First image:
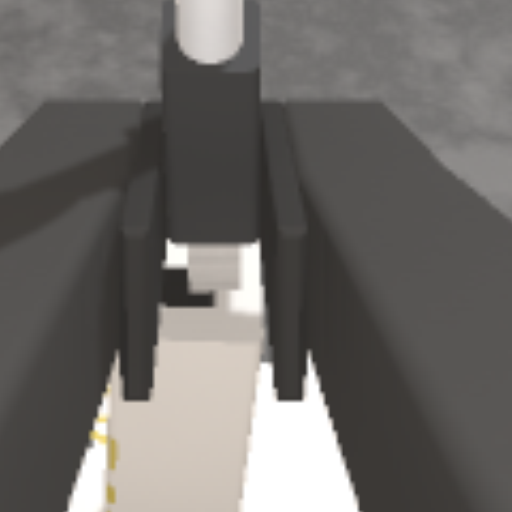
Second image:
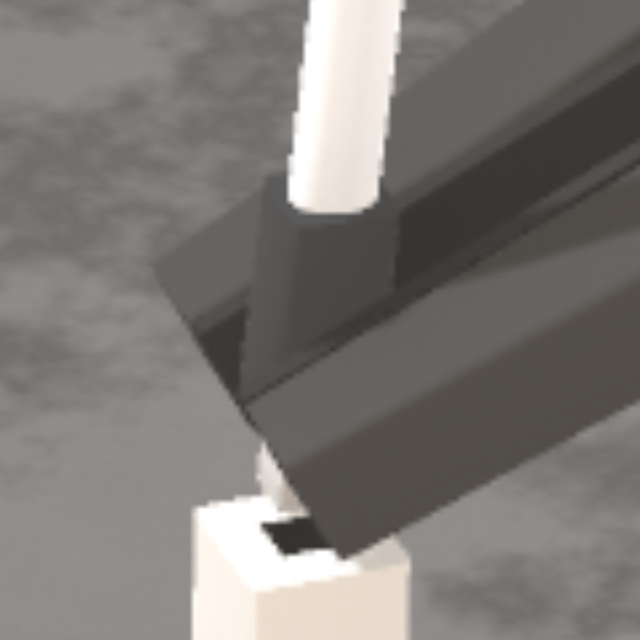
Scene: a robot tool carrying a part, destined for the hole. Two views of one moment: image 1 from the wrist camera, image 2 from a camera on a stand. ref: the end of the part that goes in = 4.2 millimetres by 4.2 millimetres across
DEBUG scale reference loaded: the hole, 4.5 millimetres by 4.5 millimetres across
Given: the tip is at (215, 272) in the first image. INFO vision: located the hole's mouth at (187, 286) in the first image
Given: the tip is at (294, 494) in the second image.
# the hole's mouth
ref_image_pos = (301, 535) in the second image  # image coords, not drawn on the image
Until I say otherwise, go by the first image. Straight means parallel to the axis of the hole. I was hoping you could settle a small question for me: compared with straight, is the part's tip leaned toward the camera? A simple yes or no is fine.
No
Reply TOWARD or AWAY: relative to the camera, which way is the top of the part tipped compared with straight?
TOWARD
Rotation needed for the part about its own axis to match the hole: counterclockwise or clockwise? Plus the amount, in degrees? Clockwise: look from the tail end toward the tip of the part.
1 degree counterclockwise
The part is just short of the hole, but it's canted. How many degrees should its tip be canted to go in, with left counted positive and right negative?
+5°
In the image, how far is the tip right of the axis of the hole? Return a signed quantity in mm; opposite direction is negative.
2
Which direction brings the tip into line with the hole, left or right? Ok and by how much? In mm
2 mm left
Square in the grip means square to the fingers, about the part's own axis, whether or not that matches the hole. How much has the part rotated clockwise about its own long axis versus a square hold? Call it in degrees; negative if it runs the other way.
0
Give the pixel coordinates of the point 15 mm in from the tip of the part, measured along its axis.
(212, 137)
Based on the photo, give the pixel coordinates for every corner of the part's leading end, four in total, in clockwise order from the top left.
(189, 253), (241, 253), (242, 291), (189, 292)
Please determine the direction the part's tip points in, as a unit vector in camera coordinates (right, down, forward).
[0.02, 0.72, 0.70]
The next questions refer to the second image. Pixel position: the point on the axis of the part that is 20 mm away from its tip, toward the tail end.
(324, 255)
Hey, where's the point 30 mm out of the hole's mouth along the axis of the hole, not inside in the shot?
(307, 159)
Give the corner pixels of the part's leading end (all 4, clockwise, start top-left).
(256, 480), (311, 474), (333, 507), (277, 514)
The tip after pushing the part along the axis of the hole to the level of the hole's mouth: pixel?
(294, 519)
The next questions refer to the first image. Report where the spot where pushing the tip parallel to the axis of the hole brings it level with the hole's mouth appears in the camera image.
(213, 290)
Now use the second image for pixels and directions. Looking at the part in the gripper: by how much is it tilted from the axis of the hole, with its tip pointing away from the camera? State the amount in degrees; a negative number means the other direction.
3
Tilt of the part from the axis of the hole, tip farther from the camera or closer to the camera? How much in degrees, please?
3 degrees farther
